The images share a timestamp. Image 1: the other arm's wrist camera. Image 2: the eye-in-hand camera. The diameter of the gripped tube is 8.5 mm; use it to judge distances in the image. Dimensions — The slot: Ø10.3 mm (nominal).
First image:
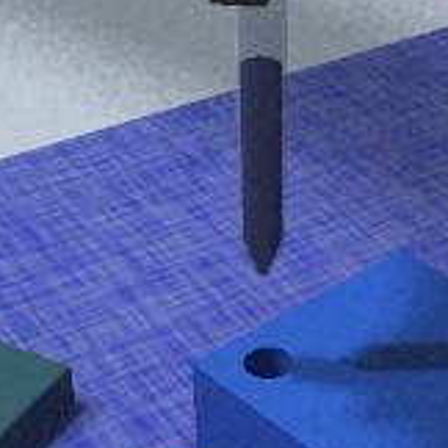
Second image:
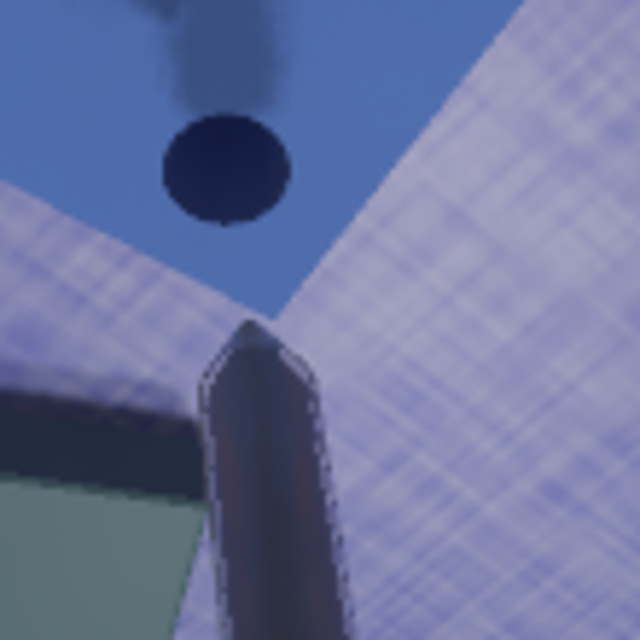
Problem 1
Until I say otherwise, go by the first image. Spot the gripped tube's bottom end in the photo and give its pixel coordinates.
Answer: (263, 274)
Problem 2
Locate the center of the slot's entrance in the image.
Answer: (268, 362)
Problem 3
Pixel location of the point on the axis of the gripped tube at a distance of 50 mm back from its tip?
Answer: (260, 29)
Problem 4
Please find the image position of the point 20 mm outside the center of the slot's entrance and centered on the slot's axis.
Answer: (267, 281)
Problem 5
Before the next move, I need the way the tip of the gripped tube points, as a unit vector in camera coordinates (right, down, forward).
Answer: [-0.01, 0.77, 0.64]
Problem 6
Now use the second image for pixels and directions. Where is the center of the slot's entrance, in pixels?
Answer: (226, 170)
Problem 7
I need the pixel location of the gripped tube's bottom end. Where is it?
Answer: (250, 332)
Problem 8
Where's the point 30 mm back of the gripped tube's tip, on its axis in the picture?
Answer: (284, 603)
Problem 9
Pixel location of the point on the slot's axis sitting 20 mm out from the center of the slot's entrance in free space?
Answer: (244, 310)
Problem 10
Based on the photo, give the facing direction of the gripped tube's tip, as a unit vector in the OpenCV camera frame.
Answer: [-0.19, -0.66, 0.73]
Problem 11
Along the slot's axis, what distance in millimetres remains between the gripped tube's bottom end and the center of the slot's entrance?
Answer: 21.6 mm
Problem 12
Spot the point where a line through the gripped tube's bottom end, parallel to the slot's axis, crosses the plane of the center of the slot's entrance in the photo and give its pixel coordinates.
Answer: (230, 179)
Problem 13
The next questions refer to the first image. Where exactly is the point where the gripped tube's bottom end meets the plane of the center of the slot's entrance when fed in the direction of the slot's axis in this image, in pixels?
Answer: (264, 363)
